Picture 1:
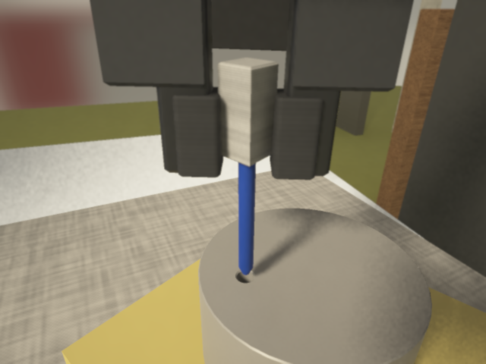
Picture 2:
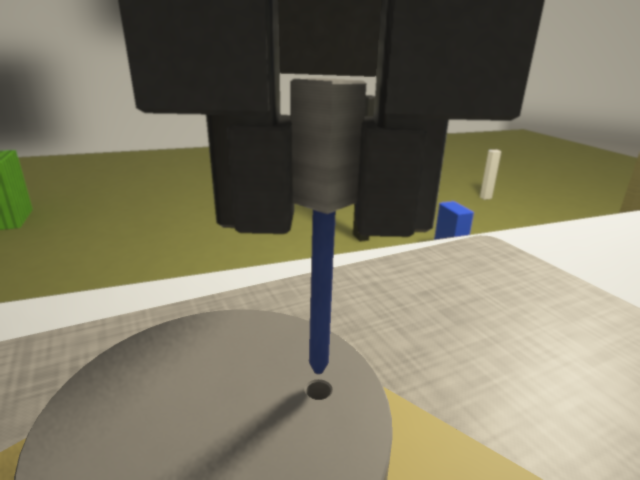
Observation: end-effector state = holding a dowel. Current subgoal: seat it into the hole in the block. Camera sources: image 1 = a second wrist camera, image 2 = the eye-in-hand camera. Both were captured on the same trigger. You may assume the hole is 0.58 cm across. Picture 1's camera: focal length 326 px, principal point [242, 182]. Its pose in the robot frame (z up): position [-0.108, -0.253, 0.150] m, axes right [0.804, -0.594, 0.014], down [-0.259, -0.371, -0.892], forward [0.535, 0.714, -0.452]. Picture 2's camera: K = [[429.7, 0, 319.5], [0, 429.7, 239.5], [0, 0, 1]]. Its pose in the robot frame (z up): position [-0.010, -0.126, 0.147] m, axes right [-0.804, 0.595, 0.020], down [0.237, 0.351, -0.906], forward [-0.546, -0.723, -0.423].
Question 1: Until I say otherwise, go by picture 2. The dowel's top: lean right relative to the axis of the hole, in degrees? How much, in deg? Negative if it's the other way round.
0.5

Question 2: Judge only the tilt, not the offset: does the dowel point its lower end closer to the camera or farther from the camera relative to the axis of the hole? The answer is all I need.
Closer

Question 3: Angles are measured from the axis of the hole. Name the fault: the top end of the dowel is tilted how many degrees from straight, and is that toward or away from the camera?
2.6 degrees away from the camera

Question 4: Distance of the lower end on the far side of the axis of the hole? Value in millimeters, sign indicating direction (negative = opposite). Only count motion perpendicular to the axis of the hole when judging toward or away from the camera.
2.2

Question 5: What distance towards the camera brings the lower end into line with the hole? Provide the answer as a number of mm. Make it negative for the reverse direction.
2.2
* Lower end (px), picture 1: [245, 272]
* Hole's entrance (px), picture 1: [245, 275]
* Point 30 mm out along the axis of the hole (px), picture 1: [247, 198]
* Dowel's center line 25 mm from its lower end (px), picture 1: [246, 208]
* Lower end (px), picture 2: [318, 371]
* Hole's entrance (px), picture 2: [318, 389]
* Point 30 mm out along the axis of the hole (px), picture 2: [321, 279]
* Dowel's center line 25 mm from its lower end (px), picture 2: [321, 277]
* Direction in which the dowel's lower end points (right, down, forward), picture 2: [-0.03, 0.92, 0.38]
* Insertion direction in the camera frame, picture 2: [-0.02, 0.91, 0.42]
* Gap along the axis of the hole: 3.5 mm
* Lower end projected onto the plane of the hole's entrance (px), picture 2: [318, 382]
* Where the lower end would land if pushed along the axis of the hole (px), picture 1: [245, 280]
